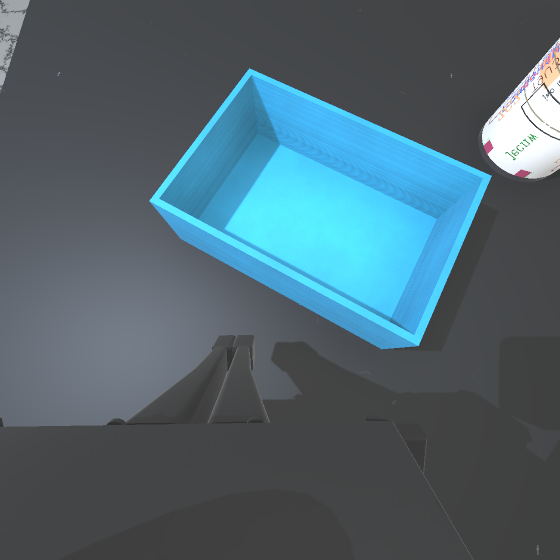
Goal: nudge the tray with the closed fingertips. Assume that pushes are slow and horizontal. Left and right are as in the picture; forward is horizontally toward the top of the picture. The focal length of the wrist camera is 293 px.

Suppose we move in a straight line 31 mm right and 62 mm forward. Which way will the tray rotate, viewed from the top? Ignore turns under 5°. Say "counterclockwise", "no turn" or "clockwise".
no turn

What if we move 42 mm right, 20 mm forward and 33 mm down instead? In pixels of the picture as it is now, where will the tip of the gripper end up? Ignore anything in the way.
(308, 316)

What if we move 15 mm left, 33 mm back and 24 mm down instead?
(214, 406)

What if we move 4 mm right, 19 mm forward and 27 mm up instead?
(237, 302)

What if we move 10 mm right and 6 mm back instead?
(255, 359)
